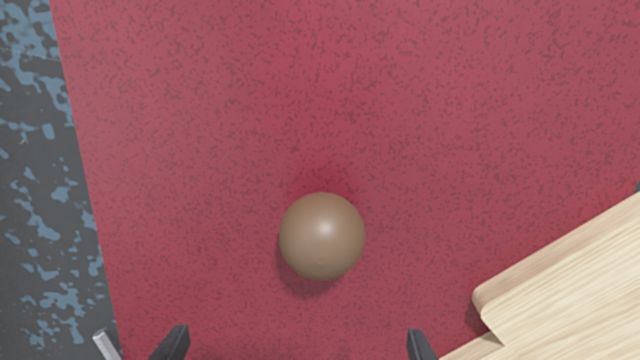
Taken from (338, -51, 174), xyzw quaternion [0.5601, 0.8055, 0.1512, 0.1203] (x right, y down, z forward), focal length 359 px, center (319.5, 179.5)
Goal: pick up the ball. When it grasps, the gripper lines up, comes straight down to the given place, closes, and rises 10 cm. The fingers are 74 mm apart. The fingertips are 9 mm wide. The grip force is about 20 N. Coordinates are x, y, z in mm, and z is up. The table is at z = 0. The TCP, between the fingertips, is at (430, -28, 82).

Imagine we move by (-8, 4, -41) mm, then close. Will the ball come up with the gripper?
No.

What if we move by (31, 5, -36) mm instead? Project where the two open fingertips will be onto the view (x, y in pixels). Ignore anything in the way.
(214, 323) and (373, 325)
